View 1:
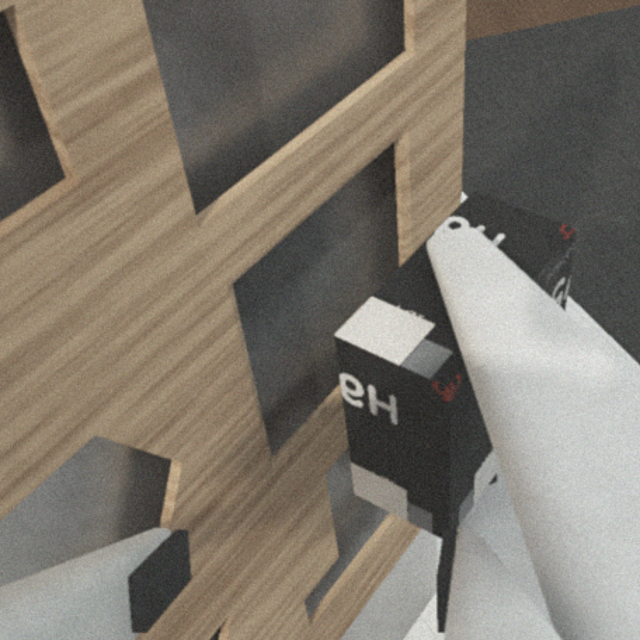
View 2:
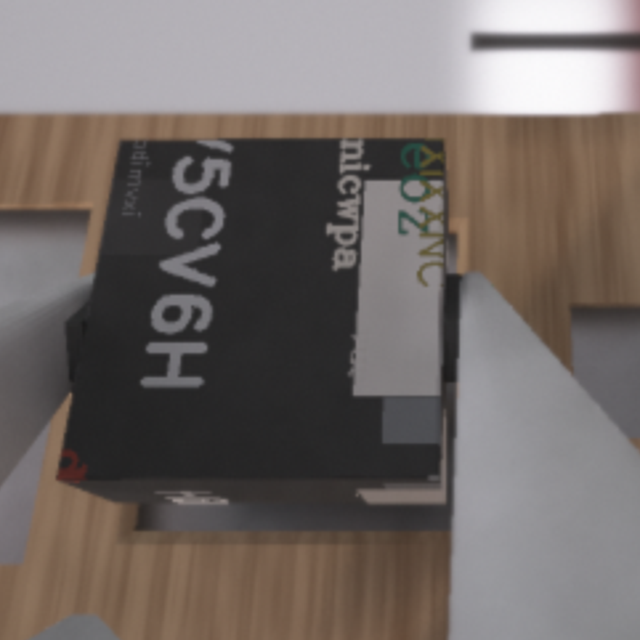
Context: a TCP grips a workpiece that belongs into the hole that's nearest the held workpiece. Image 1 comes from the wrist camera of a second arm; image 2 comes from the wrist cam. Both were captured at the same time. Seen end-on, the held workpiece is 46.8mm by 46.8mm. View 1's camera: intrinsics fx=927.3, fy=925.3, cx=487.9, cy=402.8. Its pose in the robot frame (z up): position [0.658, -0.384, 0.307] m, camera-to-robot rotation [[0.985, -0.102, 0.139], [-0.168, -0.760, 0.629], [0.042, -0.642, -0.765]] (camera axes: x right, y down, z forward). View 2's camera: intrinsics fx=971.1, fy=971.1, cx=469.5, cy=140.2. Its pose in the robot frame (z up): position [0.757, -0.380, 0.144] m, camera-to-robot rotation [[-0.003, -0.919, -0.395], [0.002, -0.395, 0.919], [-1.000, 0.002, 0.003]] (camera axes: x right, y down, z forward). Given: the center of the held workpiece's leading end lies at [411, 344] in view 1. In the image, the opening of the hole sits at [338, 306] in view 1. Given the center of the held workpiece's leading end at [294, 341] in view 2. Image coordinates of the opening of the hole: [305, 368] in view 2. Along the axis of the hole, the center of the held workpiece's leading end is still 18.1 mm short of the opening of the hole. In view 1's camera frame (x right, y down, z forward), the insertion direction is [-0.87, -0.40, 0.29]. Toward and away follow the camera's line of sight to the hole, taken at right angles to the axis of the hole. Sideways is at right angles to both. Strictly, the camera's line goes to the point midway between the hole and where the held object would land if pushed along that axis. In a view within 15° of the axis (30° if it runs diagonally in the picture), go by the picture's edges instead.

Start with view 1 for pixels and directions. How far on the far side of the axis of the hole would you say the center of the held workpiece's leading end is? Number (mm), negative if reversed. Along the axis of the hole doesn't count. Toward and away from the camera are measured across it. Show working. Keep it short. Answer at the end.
View 1: leading end at [411, 344], hole at [338, 306]
View 2: leading end at [294, 341], hole at [305, 368]
Let g be the gap along the axis, d the offset away from view 1's camera, and s the offset downward in view 1
s ≈ 1.0 mm
In view 1 it looks 16.3 mm out along the axis: 0.89 g + 0.47 d = 16.3
In view 2 it looks 0.7 mm across the axis (right is positive): 1.0 d + 0.07 s = 0.7
Solving: g = 18.0 mm, d = 0.6 mm
Answer: 0.6
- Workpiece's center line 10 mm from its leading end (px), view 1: [454, 364]
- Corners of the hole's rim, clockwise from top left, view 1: [237, 286], [403, 138], [409, 320], [277, 465]
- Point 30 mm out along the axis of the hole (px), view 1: [463, 362]
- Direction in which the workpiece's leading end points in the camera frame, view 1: [-0.87, -0.40, 0.29]
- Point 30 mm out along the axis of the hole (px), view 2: [273, 315]
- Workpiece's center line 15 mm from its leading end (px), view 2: [276, 312]
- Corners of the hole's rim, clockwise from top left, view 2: [175, 228], [457, 228], [455, 530], [130, 530]
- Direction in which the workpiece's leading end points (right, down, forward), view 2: [0.01, 0.46, 0.89]
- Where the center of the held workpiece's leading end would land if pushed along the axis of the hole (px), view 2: [312, 371]
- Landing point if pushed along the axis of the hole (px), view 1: [337, 311]
